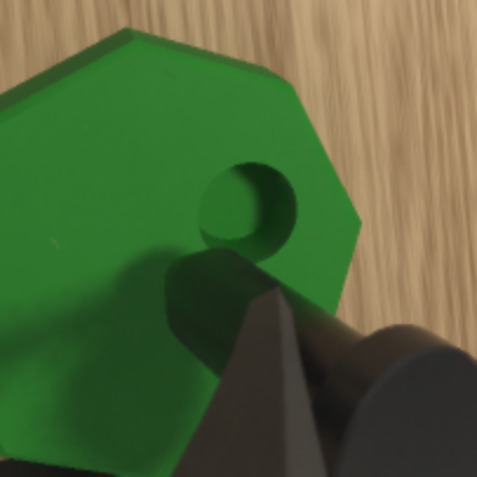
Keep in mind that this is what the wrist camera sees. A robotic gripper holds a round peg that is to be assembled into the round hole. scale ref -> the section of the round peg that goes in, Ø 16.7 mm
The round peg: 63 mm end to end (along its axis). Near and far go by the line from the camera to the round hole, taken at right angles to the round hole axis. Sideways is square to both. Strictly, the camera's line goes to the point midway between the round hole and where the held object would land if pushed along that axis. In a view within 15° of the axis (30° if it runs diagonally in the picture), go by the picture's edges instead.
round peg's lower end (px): x=184, y=276
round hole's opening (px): x=248, y=213
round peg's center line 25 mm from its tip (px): x=255, y=332
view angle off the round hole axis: 23°
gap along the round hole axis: 8 mm
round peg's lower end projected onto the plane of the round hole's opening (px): x=177, y=259
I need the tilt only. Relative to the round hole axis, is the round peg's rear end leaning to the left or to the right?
right
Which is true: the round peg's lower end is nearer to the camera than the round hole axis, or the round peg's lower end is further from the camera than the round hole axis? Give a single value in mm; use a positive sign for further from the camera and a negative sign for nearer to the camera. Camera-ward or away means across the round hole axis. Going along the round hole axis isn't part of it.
1
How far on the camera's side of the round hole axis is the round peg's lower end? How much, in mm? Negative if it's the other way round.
-1
